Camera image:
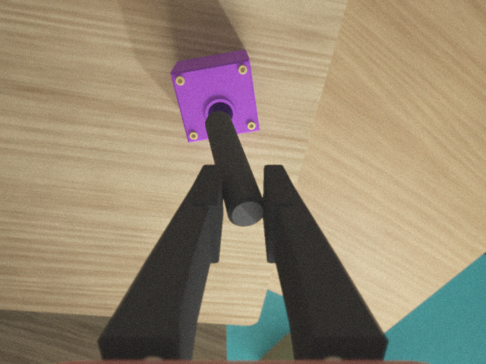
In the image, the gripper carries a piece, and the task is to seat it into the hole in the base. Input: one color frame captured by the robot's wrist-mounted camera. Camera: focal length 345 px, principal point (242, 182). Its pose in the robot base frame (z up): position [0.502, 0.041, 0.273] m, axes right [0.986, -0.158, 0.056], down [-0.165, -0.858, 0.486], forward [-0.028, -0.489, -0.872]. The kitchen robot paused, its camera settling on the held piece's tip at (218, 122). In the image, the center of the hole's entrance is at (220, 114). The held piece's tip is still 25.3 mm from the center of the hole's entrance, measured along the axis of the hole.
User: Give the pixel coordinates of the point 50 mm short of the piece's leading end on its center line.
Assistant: (232, 166)
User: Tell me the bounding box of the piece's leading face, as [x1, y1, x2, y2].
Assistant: [207, 112, 228, 132]
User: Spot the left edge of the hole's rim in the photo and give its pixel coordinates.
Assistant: (207, 114)
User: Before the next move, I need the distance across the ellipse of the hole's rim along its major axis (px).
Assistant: 25 px
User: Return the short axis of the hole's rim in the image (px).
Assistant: 24 px
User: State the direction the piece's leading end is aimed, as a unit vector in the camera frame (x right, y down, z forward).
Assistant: [-0.20, -0.57, 0.79]
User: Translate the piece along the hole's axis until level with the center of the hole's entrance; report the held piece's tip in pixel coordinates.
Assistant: (218, 109)
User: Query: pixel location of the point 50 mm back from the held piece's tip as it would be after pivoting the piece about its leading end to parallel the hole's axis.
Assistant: (217, 156)
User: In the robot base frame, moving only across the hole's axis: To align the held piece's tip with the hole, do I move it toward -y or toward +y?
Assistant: -y
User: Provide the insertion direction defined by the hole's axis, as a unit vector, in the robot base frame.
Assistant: [0.00, 0.00, -1.00]
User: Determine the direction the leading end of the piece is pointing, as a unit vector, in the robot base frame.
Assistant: [-0.12, 0.13, -0.98]
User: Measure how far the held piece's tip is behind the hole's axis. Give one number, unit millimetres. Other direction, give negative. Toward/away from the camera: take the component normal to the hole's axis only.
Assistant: -3.1
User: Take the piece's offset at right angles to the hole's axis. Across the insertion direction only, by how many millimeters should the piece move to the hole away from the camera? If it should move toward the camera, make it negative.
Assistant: +3.1 mm
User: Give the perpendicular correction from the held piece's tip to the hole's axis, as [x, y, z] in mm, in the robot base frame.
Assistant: [0.8, -3.3, 0.0]
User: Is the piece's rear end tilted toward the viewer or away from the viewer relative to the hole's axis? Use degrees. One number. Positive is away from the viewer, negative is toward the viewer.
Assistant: 6
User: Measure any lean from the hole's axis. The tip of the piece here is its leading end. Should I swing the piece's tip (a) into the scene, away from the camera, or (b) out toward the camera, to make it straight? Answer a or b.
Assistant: a
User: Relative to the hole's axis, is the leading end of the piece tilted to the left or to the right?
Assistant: Left
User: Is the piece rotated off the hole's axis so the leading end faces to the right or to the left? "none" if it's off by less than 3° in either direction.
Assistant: Left
